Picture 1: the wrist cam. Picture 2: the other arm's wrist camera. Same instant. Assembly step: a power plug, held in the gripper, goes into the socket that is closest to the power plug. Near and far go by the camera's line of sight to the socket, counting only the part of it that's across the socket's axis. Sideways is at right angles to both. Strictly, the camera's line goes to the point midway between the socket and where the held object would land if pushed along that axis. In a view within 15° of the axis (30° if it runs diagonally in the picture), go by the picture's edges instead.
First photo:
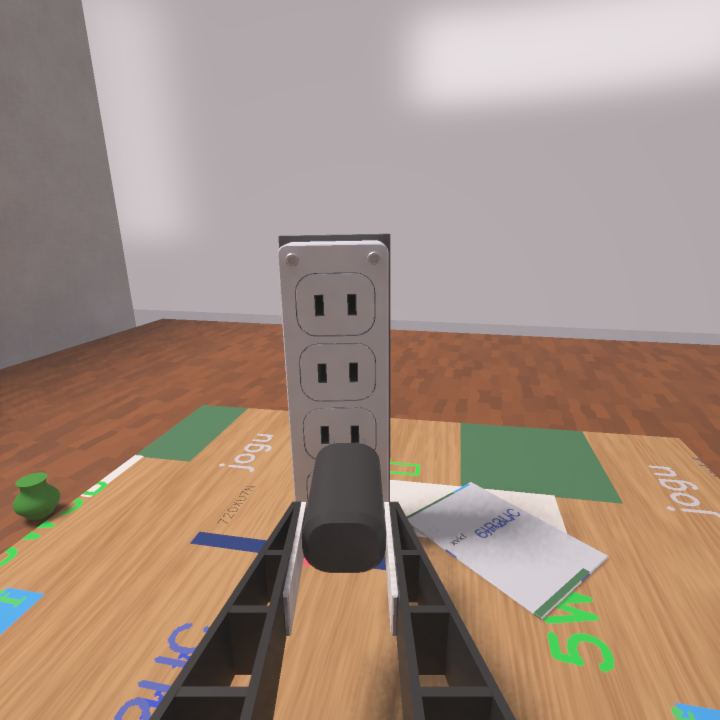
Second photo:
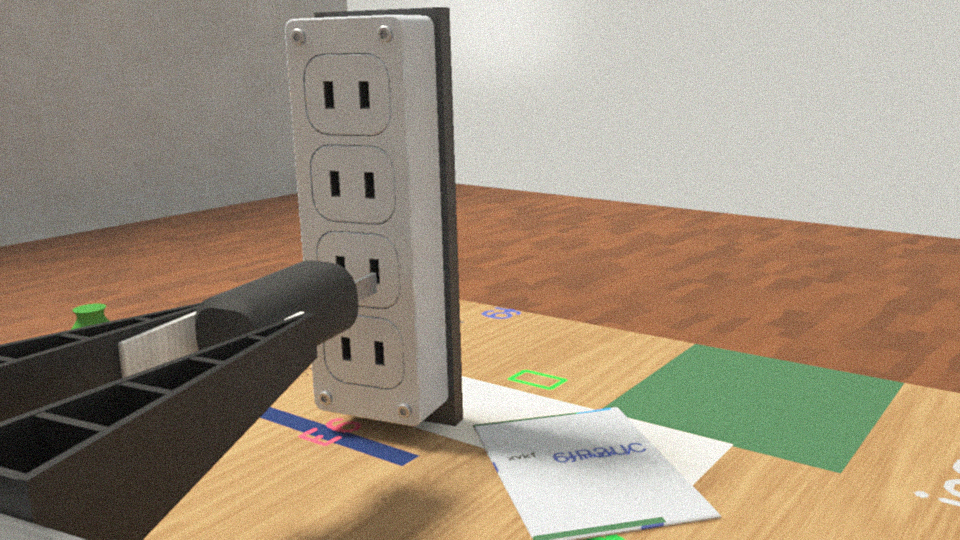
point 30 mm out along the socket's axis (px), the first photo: x=337, y=472
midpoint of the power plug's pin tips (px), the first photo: x=348, y=444
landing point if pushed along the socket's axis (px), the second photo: x=367, y=275
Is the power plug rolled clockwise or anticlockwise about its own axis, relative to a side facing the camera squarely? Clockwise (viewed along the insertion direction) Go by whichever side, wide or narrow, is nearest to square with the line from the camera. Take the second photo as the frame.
clockwise
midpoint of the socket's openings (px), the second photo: x=357, y=269
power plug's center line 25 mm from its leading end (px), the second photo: x=311, y=301
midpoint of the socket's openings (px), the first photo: x=340, y=434
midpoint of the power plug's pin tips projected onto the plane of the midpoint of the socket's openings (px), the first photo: x=348, y=437
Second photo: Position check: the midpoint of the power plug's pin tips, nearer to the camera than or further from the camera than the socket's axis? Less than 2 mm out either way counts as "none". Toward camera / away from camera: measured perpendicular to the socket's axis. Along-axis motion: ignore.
nearer
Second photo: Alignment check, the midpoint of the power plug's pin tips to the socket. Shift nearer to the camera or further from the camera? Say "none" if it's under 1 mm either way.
further
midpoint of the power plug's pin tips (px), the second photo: x=357, y=280
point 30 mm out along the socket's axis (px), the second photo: x=303, y=294
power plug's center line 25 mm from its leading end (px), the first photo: x=347, y=477
